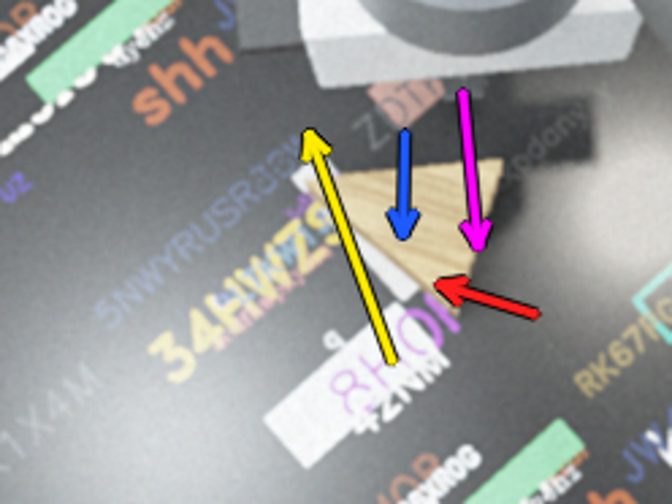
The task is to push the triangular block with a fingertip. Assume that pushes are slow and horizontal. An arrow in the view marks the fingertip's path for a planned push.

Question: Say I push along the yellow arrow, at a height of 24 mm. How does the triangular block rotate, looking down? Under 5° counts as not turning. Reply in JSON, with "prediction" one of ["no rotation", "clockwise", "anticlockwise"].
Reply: {"prediction": "clockwise"}
